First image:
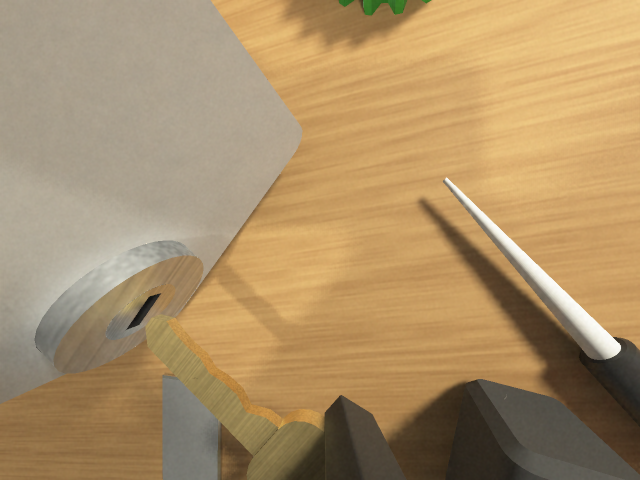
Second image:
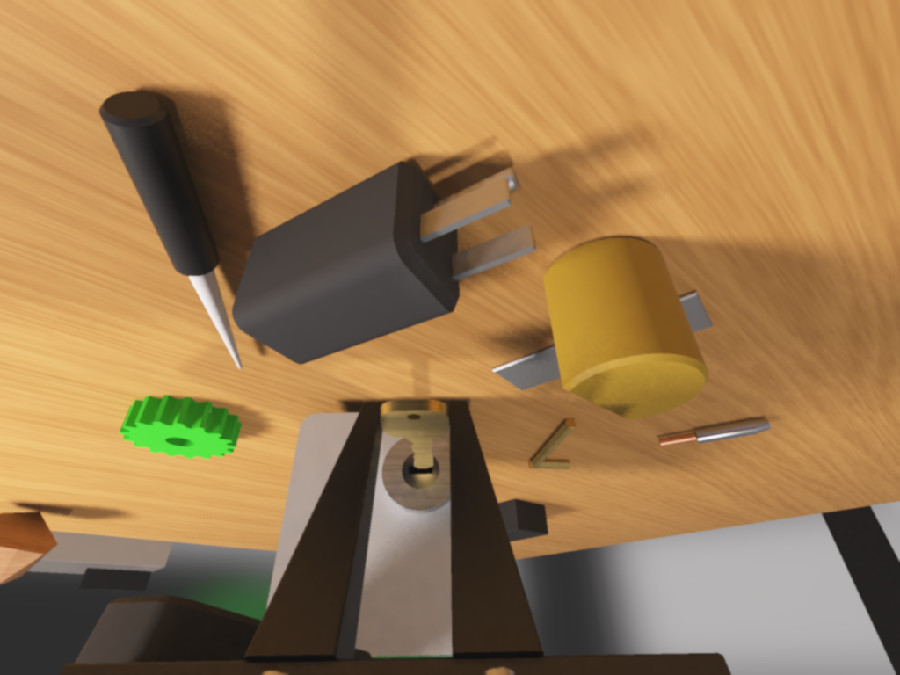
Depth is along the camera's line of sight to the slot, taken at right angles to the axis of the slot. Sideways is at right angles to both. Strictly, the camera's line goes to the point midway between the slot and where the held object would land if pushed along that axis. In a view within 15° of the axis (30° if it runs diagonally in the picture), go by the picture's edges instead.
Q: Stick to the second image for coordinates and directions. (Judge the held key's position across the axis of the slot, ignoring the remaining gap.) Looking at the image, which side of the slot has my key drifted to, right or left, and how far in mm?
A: Right, 1.0 mm
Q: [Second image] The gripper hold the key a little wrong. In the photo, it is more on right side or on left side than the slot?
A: Right side
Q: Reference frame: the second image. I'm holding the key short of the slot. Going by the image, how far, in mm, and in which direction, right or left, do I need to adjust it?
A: 1.0 mm, left
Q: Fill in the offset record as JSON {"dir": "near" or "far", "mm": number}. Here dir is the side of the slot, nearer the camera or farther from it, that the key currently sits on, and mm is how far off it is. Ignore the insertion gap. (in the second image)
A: {"dir": "far", "mm": 0.8}
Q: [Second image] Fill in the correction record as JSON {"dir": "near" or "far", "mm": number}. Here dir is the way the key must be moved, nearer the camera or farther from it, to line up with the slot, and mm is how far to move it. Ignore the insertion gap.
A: {"dir": "near", "mm": 0.8}
